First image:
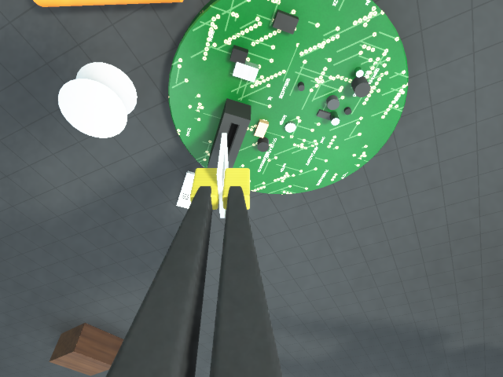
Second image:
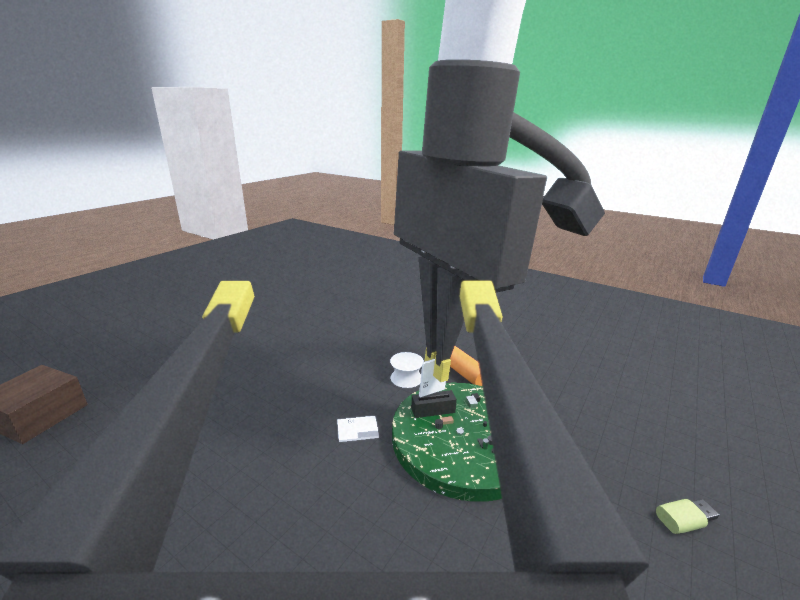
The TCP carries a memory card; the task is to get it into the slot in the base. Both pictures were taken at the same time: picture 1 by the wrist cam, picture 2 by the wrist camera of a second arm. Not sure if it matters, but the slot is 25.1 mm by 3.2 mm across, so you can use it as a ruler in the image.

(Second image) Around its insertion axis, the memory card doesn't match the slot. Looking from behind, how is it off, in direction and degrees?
Counter-clockwise by 18°

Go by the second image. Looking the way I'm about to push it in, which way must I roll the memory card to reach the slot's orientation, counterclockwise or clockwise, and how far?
Clockwise, 18°.

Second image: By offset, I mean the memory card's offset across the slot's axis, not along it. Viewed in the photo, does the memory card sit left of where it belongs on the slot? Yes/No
Yes

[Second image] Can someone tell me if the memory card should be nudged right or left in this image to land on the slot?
It should be nudged right.
